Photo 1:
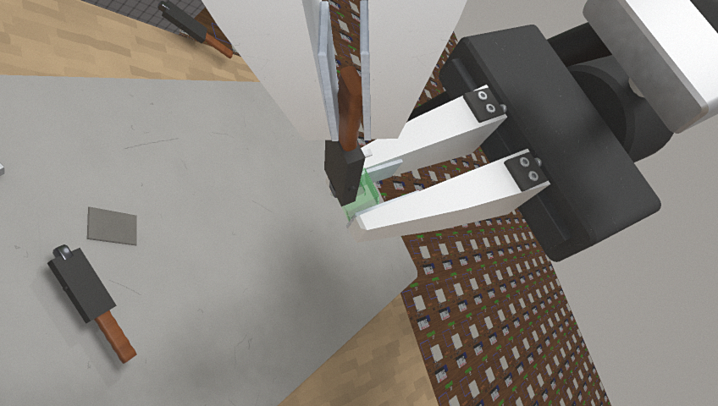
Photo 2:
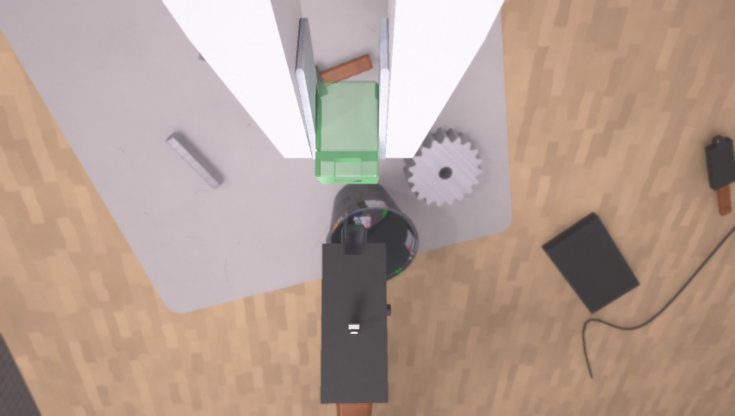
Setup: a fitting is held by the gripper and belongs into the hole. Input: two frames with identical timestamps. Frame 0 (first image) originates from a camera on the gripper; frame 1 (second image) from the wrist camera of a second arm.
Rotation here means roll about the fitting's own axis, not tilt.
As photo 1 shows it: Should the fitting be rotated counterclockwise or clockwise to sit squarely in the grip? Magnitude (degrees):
24.0° clockwise
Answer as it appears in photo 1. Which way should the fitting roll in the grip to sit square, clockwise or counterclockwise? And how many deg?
24.0° clockwise
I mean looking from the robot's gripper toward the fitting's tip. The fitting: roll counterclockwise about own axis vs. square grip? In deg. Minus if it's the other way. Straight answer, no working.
24.0
